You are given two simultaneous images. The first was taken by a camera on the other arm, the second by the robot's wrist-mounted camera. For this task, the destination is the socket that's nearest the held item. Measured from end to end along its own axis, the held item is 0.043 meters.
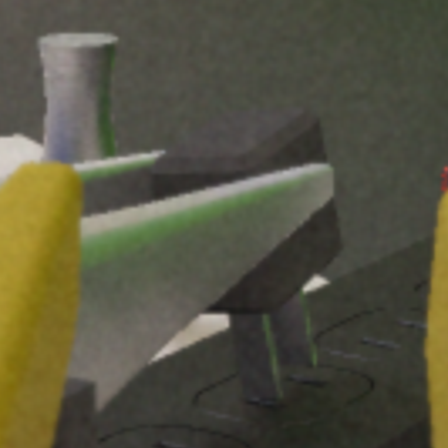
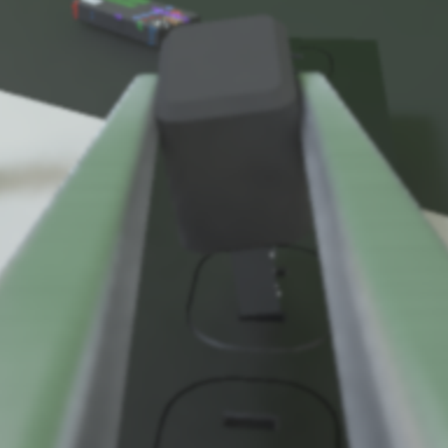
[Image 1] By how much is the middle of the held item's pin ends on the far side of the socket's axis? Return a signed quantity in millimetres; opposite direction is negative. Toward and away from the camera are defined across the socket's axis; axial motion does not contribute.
0
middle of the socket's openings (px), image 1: (285, 391)

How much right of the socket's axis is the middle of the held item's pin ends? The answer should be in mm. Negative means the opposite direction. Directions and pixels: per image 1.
-1
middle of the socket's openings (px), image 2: (263, 292)

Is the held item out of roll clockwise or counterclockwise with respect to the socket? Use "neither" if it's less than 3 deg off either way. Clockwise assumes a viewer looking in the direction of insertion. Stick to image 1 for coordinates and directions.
counterclockwise
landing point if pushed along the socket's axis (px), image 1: (281, 390)
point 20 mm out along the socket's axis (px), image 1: (285, 272)
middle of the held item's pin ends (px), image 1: (281, 382)
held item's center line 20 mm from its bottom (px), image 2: (243, 184)

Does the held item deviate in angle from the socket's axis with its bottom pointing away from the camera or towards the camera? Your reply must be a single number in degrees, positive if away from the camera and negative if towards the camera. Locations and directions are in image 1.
4

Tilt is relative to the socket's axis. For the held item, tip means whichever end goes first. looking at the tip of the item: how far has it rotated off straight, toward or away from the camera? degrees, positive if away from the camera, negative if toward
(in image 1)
+4°
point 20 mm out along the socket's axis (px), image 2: (263, 183)
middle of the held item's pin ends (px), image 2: (259, 284)

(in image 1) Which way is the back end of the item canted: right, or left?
It's canted left.

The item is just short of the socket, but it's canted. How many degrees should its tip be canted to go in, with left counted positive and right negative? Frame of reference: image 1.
+10°
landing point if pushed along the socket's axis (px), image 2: (259, 292)
